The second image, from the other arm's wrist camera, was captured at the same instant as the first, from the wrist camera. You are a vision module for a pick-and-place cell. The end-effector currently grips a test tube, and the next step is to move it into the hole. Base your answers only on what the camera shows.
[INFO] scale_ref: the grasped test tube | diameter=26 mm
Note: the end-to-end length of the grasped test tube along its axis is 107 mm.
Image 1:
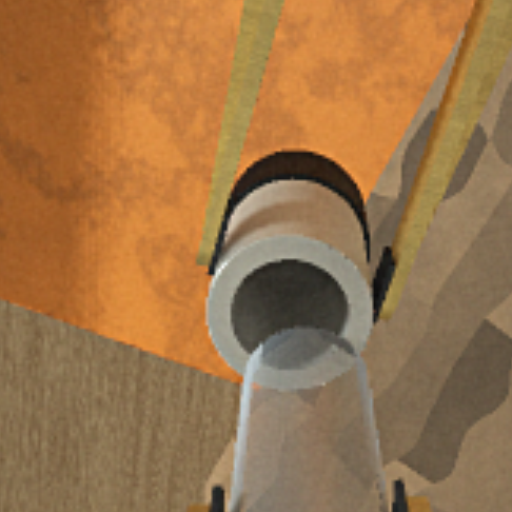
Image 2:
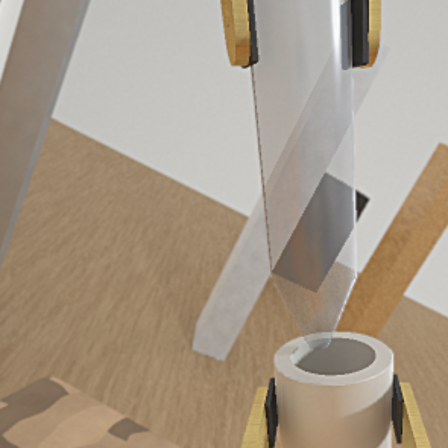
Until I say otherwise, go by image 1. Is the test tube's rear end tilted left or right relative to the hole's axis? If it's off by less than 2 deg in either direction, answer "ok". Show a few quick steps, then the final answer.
Tip at (305, 341)
50 mm back along its center line: (307, 447)
If it were straight, that would be at (302, 447)
The difference has a component of 5.7 px right
At about 5.49 px/mm, that's 5.7 / 5.49 = 1.0 mm
Its rear end leans asin(1.0 / 50) = 1° that way, so its tip points left
Answer: ok
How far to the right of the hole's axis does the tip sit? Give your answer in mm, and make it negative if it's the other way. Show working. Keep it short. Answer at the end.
Tip at (305, 341), hole at (290, 316)
Gap along the axis ≈ 1.5 mm
Pushed straight in, it lands at (305, 338)
Its miss has a component of 16.1 px right
Scale that way ≈ 4.43 px/mm
Offset = 16.1 / 4.43 = 3.6 mm
Answer: +3.6
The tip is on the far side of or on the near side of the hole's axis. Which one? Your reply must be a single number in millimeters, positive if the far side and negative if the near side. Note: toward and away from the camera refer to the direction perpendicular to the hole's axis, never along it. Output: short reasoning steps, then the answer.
Image 1: tip at (305, 341), hole at (290, 316)
Image 2: tip at (318, 345), hole at (333, 355)
Let g be the gap along the axis, d the offset away from image 1's camera, and s the offset to the right in image 1
s ≈ 3.6 mm
In image 1 it looks 5.4 mm out along the axis: 0.37 g + 0.93 d - 0.02 s = 5.4
In image 2 it looks 3.2 mm out along the axis: 0.9 g + 0.43 d - 0.11 s = 3.2
Solving: g = 1.5 mm, d = 5.3 mm
Answer: +5.3
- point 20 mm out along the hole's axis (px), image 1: (288, 351)
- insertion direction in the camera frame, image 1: [-0.06, -0.44, 0.90]
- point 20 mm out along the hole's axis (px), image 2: (332, 294)
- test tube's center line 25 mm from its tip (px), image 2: (314, 270)
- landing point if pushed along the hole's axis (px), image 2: (318, 349)
